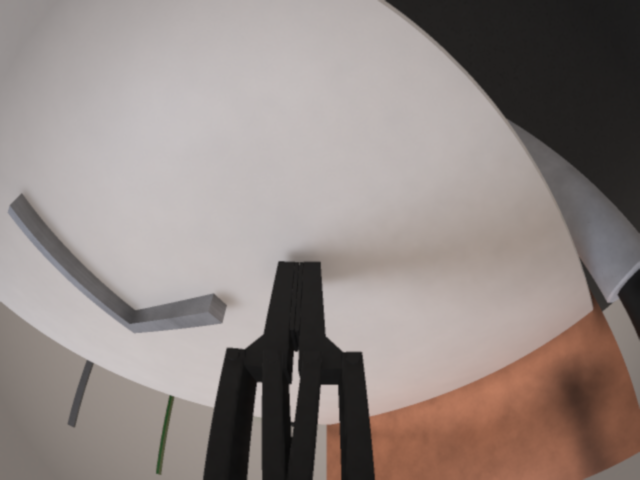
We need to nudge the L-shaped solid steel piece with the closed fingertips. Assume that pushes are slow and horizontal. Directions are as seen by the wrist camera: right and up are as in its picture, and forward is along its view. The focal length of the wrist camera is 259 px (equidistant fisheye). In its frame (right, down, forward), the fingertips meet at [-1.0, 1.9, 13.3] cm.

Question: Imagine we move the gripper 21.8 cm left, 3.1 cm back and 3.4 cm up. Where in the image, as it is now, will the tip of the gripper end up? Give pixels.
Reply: [21, 220]

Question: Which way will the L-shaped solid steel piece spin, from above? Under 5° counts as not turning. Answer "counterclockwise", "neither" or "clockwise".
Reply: counterclockwise
